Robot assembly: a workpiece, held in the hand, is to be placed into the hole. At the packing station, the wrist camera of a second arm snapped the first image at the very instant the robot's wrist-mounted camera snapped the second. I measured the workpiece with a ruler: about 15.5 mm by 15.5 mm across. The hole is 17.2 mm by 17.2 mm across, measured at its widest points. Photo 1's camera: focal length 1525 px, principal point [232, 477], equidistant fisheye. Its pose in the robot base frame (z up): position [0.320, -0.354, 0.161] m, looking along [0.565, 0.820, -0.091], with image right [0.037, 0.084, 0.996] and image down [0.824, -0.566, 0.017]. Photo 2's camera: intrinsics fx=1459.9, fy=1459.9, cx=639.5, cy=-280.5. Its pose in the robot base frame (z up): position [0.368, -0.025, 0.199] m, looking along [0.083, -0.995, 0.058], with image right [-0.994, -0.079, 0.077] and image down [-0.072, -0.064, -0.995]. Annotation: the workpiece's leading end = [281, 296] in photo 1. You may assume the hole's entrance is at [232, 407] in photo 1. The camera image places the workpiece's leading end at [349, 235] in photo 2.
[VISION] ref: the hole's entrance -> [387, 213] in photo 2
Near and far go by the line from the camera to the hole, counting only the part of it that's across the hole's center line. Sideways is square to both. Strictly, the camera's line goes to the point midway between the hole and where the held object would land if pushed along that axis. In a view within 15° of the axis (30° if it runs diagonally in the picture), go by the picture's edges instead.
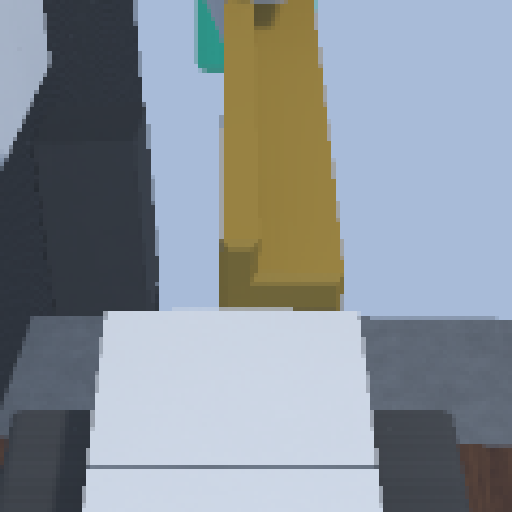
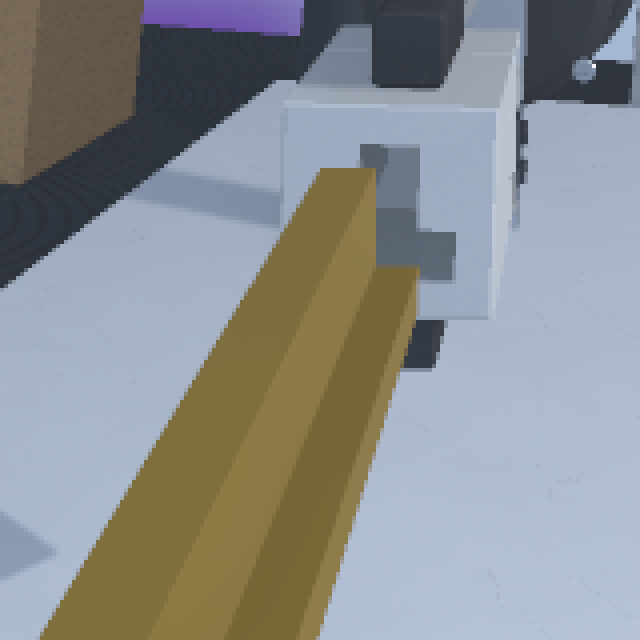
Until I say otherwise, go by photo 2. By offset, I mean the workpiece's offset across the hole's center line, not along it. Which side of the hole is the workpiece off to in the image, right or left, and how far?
Left, 3 mm
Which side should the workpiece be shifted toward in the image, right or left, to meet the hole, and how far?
Right, 3 mm
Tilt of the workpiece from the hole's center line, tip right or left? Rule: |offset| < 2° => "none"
none
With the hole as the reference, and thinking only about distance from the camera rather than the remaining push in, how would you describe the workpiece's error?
Closer to the camera than the target
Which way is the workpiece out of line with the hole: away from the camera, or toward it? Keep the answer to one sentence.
It is out of line toward the camera.
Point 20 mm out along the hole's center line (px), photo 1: [232, 308]
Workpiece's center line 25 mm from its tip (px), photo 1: [277, 197]
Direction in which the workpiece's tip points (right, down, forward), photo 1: [0.00, 0.65, -0.76]
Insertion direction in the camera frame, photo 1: [0.00, 0.65, -0.76]
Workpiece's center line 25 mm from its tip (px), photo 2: [301, 337]
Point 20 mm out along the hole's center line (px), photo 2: [360, 277]
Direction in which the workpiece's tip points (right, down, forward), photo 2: [-0.02, -0.02, 1.00]
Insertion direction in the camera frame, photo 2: [-0.02, -0.02, 1.00]
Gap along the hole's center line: 24 mm
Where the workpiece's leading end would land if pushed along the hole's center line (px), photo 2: [383, 164]
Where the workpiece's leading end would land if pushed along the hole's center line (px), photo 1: [287, 412]
